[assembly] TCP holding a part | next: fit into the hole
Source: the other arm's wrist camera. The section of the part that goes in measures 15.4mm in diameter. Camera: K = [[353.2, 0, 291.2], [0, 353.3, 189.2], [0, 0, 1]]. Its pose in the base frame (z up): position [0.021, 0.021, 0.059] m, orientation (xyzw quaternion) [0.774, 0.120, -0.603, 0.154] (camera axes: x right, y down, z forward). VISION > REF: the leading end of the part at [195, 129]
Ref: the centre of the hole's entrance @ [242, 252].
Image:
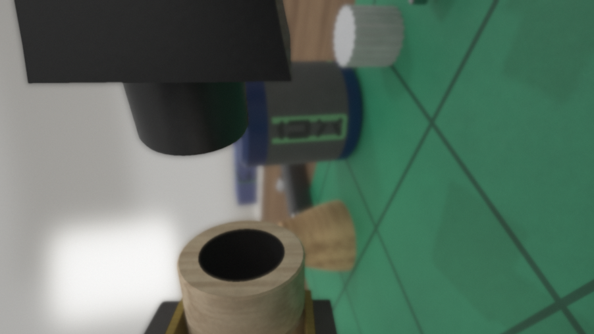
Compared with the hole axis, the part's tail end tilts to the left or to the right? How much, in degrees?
Left, 2 degrees
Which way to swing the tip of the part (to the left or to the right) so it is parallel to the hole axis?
Left
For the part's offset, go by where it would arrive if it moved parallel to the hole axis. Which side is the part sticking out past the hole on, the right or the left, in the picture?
left
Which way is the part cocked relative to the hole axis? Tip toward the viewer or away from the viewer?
Away
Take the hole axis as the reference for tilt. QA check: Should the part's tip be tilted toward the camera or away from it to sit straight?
The tip should be tilted 10° toward the camera.
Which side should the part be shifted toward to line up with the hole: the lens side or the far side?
the far side
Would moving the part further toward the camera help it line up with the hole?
No
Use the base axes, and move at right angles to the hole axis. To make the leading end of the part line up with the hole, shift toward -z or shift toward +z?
-z
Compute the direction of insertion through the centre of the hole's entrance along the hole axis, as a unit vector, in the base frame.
[-0.08, -1.00, -0.02]
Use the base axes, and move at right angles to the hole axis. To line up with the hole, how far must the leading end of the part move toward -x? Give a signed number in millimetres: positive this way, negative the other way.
3
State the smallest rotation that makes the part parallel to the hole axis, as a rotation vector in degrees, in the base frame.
[-3, 0, 10]
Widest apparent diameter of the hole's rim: 87 px
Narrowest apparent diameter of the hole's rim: 52 px
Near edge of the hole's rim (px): [246, 281]
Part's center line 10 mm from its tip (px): [182, 58]
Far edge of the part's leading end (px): [194, 108]
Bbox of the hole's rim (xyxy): [198, 228, 284, 281]
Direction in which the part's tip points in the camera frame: [0.01, 0.80, 0.60]
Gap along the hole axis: 25 mm
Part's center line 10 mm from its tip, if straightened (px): [185, 55]
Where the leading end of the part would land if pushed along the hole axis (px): [213, 265]
